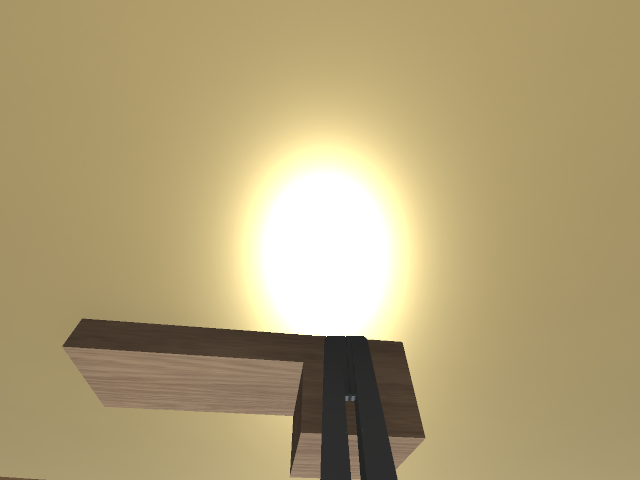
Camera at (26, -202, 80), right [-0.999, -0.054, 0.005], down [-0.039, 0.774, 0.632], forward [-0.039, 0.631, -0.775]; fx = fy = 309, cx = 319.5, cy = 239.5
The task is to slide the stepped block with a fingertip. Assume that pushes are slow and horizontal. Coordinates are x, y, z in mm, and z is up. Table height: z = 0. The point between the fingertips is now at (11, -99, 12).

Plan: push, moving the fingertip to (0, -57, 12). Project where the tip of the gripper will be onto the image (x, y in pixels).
(357, 390)

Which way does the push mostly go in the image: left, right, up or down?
down

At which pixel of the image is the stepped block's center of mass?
(284, 394)

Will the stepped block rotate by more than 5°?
Yes.

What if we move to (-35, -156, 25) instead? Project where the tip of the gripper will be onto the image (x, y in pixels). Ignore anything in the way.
(565, 254)
